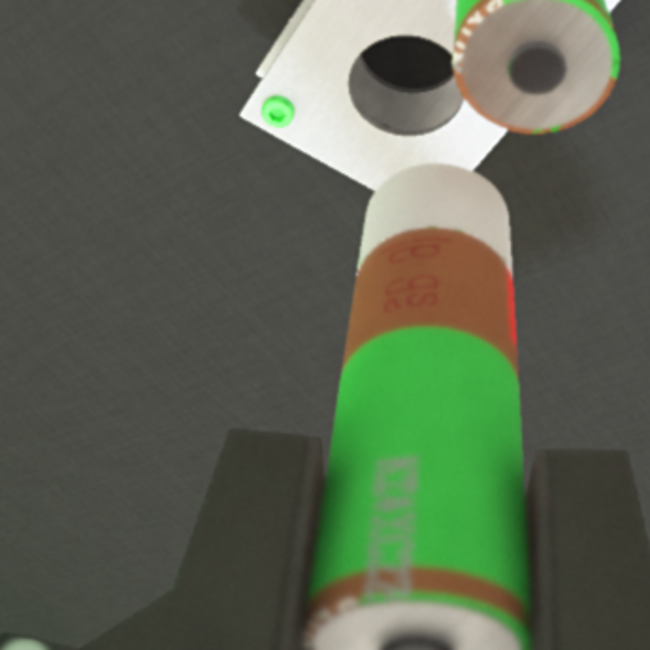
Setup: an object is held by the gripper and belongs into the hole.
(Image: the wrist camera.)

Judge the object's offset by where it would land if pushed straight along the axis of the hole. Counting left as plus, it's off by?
-7 mm
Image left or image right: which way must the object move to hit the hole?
Image left
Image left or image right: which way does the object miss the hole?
Image right
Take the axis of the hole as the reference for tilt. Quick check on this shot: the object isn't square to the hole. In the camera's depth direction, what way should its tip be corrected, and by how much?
Toward the camera, 4.3°
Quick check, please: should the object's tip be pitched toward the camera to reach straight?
Yes
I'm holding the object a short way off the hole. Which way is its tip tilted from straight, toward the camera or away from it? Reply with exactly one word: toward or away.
away
